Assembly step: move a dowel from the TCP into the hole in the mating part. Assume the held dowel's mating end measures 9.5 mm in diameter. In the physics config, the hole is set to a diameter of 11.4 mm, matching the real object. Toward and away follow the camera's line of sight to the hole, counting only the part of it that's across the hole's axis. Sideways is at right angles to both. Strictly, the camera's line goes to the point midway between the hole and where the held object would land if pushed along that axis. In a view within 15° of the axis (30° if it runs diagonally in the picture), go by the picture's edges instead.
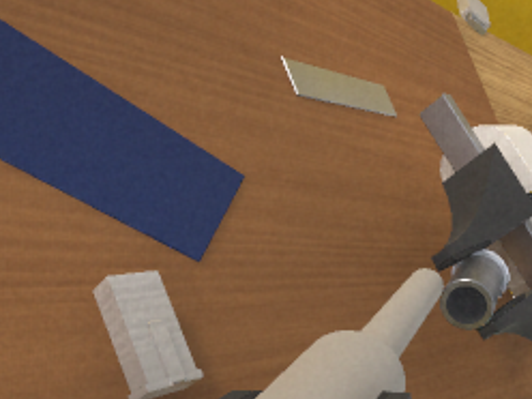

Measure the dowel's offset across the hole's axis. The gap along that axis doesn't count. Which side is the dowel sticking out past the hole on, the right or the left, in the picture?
left
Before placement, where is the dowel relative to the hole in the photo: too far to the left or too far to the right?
It's too far to the left.
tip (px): (426, 285)
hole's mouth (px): (466, 305)
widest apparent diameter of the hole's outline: 41 px
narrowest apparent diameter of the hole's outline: 38 px
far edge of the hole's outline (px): (456, 321)
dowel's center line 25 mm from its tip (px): (399, 319)
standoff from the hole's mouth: 0.2 mm
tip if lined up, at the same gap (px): (466, 305)
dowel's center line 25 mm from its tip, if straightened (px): (399, 321)
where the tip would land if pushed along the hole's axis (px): (426, 284)
